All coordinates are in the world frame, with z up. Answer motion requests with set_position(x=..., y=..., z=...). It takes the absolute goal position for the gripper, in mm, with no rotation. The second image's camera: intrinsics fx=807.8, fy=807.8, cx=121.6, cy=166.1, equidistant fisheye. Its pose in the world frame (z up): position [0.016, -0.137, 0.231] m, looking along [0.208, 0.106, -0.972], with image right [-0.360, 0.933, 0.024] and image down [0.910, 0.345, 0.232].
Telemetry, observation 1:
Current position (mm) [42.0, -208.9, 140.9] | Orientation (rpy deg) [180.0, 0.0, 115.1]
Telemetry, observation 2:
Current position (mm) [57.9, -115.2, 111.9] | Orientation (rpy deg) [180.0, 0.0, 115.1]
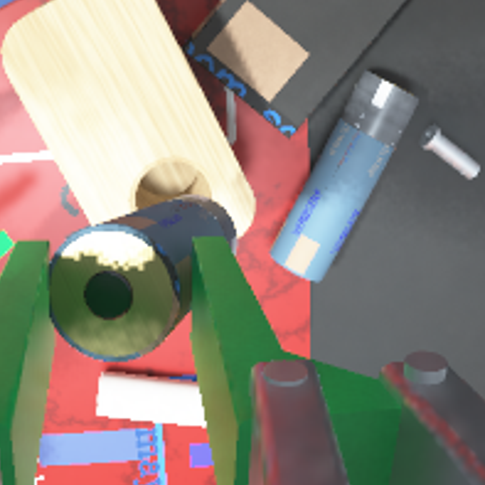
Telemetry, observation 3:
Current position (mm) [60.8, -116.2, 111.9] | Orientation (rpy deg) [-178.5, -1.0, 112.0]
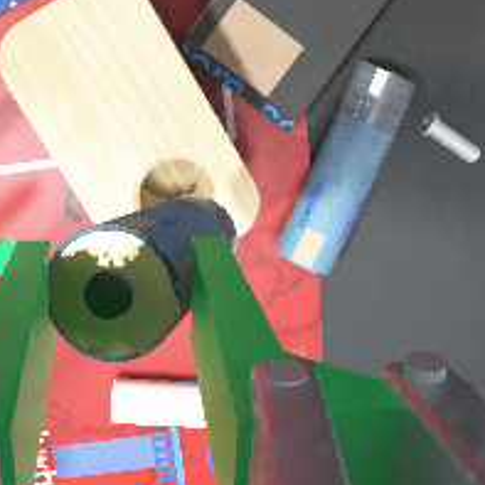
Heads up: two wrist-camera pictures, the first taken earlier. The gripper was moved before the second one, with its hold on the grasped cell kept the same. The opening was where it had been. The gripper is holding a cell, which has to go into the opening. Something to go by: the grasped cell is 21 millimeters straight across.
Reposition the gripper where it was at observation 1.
set_position(x=42.0, y=-208.9, z=140.9)
